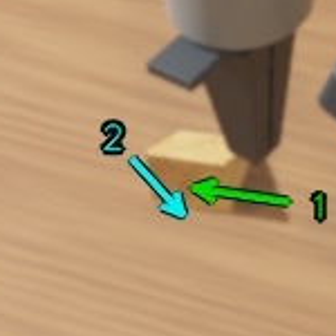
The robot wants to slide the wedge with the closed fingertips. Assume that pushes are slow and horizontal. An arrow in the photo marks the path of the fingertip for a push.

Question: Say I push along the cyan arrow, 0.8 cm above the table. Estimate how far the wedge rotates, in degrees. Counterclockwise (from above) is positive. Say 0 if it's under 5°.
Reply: 44
